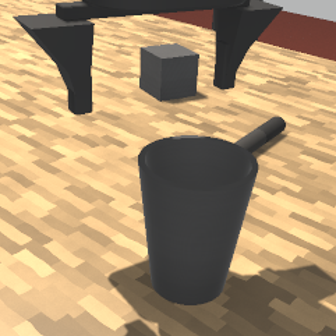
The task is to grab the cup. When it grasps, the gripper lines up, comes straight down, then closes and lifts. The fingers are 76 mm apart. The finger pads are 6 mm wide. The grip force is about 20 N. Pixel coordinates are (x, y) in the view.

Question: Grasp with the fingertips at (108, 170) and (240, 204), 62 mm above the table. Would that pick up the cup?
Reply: No.
